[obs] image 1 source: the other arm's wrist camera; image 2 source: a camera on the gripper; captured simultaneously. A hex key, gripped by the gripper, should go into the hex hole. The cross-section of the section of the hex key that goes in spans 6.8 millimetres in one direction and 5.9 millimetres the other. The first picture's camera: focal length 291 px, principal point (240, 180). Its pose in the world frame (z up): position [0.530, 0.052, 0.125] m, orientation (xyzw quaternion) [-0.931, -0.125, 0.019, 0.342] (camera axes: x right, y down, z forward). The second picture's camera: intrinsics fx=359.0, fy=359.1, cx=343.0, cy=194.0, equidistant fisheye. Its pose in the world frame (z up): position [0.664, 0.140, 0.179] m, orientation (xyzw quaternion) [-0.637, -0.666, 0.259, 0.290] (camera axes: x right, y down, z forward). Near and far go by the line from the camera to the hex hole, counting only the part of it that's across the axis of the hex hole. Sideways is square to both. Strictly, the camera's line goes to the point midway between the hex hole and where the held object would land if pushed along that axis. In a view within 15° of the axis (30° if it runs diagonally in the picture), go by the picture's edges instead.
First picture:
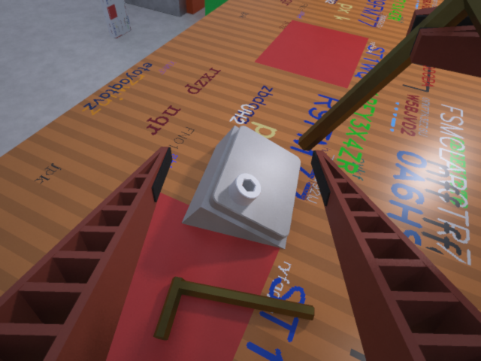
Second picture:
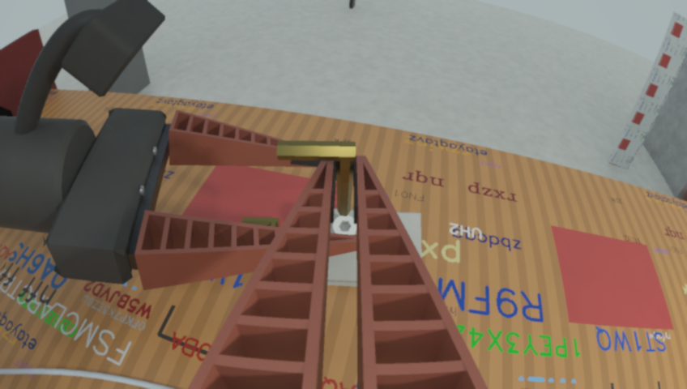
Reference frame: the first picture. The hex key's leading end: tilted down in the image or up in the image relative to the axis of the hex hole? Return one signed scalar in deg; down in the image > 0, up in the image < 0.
-2
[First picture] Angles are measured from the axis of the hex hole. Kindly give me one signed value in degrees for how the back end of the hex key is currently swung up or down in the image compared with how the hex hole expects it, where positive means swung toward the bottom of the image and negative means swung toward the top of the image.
+2°
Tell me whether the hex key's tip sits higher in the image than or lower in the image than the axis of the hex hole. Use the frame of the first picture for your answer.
Lower
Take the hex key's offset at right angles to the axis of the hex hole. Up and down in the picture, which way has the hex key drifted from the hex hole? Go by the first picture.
Down
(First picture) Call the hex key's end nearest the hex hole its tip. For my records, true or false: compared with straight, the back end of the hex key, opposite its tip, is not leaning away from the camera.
True
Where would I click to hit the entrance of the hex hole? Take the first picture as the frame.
(248, 185)
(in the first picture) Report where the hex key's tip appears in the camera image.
(303, 145)
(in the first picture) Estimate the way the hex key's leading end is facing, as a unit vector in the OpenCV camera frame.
[-0.45, 0.46, 0.77]
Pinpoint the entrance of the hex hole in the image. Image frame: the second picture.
(344, 225)
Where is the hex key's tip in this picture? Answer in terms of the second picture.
(343, 210)
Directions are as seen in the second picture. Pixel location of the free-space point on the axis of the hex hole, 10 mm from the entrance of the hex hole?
(345, 221)
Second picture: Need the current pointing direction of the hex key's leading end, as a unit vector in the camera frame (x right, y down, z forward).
[-0.01, 0.35, 0.94]
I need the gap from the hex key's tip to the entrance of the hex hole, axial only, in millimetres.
42
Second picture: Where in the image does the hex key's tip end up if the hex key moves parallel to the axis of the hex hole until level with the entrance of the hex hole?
(341, 232)
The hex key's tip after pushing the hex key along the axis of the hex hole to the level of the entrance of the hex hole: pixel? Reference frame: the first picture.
(254, 192)
